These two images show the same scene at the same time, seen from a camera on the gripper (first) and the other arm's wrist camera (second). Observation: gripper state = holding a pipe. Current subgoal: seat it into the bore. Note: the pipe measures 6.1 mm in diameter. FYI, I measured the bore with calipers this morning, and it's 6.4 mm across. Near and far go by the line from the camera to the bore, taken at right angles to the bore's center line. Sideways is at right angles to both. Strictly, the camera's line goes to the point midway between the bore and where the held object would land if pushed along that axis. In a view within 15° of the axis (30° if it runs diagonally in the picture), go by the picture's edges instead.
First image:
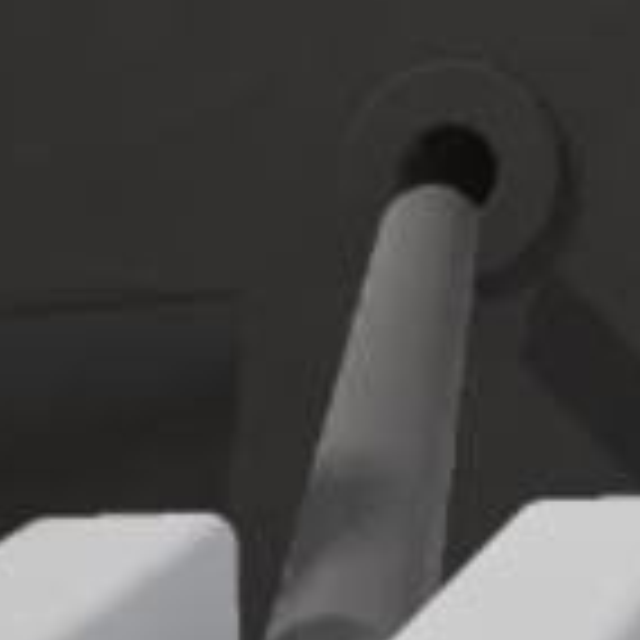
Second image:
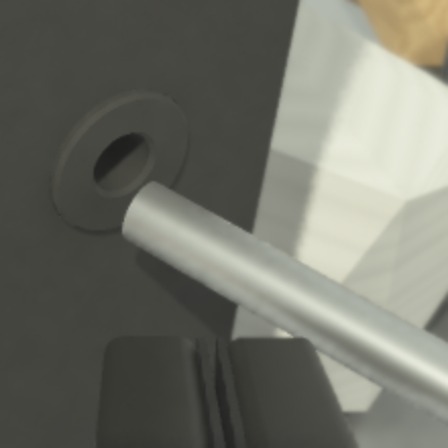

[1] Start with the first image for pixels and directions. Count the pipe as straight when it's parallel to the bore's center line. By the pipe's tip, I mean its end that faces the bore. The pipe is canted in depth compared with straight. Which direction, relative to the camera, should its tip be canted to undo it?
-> Toward the camera

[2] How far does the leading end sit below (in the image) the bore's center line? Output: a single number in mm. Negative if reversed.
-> +3

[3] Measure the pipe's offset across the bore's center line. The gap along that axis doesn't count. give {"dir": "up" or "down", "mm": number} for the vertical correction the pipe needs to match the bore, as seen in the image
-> {"dir": "up", "mm": 3}

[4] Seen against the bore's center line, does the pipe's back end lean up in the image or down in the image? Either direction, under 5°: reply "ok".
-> Down
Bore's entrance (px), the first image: [449, 174]
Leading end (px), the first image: [429, 231]
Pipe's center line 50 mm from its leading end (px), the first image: [369, 539]
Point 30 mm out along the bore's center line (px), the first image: [207, 313]
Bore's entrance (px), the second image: [124, 165]
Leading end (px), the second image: [141, 210]
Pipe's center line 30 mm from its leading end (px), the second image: [425, 371]
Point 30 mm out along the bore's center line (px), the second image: [324, 362]
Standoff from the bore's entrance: 4 mm
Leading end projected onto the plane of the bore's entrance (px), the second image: [121, 190]
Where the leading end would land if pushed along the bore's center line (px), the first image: [452, 217]
